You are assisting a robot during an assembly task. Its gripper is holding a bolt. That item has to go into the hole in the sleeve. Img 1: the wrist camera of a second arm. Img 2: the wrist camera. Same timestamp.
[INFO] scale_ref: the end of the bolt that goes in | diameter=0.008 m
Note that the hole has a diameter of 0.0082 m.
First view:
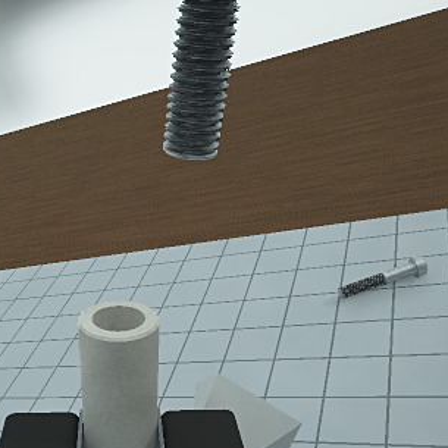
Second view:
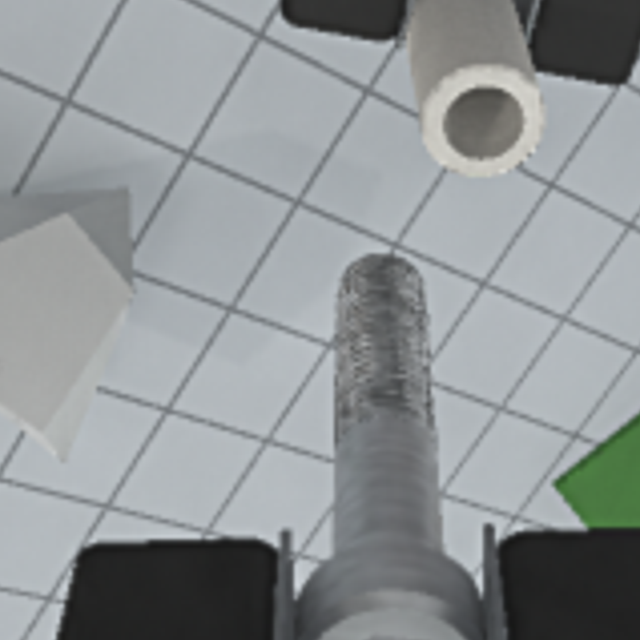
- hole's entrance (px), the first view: (118, 318)
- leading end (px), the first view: (189, 151)
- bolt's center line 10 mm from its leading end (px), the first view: (199, 74)
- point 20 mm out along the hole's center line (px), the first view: (116, 187)
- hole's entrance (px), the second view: (483, 123)
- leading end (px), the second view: (381, 290)
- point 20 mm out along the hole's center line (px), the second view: (508, 229)
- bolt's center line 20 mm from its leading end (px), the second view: (384, 409)
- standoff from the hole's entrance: 23.1 mm
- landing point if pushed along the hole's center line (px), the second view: (367, 163)
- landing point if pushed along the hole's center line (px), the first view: (182, 297)
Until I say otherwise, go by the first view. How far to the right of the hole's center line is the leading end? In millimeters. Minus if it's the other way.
+10.0
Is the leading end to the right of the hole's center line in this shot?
yes
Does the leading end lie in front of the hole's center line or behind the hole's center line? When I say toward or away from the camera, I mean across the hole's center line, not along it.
behind
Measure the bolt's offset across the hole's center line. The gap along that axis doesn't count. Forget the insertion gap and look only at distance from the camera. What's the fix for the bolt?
Move it toward the camera.
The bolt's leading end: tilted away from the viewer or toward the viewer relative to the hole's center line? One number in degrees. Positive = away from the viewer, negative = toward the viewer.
+5
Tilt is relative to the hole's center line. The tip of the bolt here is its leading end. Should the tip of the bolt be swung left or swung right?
It should be swung right.
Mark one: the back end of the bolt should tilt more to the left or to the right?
left
